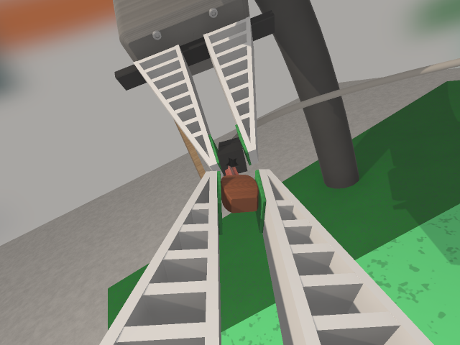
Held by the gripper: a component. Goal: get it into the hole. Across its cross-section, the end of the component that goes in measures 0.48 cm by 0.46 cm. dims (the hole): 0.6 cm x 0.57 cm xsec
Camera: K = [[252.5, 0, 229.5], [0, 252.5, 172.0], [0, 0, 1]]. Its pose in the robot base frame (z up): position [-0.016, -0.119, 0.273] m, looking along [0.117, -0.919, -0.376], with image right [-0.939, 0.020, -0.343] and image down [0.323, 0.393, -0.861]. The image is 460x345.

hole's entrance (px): (232, 163)
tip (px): (230, 170)
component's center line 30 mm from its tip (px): (242, 199)
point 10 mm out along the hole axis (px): (233, 171)
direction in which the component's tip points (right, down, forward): [-0.13, -0.33, 0.94]
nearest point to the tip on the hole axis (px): (233, 169)
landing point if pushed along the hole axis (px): (230, 164)
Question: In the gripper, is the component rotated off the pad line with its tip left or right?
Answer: left
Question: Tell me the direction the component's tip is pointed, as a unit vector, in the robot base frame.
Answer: [0.12, -0.99, -0.02]
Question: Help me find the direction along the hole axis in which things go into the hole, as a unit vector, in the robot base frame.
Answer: [0.00, -1.00, -0.03]
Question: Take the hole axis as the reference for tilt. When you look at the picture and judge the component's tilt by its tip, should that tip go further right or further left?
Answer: The tip should go further right.
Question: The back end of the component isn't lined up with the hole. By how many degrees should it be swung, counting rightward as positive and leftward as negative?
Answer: -6.8°
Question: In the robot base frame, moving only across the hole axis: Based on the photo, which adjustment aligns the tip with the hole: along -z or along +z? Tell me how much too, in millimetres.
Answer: 0.0 mm
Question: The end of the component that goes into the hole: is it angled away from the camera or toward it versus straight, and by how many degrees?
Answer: Away from the camera, 1.7°
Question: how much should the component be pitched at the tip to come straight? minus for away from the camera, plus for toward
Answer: +1.7°
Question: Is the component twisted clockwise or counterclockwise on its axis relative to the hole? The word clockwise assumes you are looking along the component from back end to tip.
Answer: clockwise
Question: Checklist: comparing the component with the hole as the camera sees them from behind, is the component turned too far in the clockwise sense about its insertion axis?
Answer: Yes
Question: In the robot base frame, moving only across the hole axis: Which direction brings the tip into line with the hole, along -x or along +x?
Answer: -x
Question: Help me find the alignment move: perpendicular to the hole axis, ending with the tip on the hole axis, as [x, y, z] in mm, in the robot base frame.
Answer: [-1.2, 0.0, 0.0]
